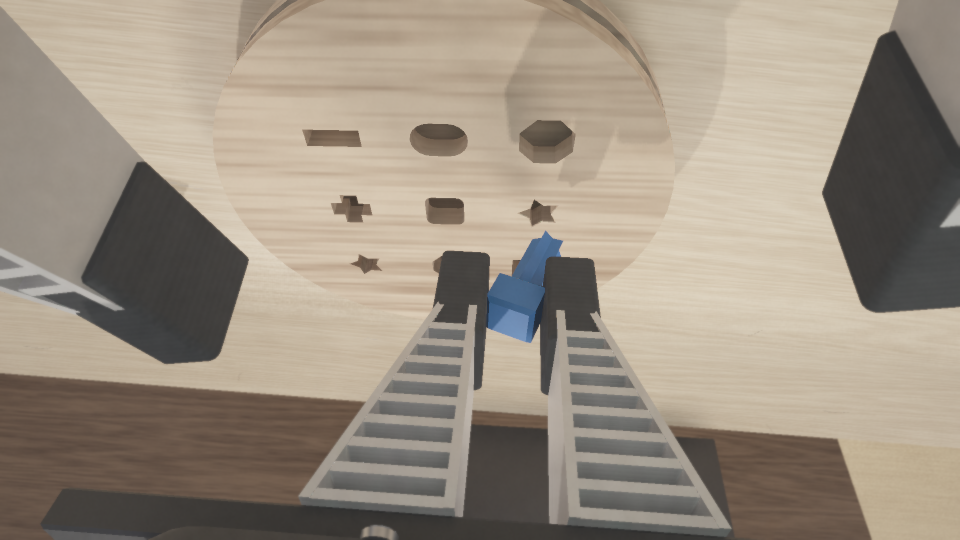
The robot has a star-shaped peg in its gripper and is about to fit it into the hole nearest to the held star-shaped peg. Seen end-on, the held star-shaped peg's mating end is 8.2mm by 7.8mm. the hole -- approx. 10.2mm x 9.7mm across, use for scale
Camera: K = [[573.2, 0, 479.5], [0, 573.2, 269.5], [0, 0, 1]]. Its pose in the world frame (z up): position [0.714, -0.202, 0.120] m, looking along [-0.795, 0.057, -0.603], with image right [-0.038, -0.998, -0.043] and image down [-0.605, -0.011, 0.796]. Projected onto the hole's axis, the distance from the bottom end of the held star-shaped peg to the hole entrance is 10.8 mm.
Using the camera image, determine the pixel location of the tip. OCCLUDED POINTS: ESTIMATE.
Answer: [549, 242]
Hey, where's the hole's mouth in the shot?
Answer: [539, 213]
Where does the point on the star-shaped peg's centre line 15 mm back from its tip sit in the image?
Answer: [528, 283]
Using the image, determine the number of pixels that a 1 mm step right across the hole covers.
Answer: 3.9
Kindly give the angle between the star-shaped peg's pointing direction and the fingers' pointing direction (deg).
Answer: 20
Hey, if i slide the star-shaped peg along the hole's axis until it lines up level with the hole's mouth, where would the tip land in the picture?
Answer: [548, 210]
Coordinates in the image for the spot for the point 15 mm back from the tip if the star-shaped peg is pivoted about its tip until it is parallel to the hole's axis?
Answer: [551, 292]
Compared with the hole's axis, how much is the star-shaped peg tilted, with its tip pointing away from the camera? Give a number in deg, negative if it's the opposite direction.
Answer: 10
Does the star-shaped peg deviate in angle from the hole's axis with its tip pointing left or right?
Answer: right
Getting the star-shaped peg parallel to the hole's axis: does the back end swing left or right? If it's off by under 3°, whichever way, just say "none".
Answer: right
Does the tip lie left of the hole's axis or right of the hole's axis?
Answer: right
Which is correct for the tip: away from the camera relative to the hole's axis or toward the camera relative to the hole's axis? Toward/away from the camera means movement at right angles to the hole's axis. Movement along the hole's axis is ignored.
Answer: toward
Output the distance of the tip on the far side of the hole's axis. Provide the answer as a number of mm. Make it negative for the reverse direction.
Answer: -1
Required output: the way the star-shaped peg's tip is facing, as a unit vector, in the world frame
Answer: [-0.13, -0.36, -0.92]
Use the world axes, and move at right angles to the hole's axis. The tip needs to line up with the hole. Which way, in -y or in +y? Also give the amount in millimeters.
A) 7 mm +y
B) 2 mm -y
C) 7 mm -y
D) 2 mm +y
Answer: D
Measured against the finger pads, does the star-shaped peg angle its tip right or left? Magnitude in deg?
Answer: 20° right
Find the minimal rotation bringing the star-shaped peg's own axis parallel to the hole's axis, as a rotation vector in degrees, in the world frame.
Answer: [21, -8, 0]
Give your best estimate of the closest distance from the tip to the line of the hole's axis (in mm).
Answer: 3
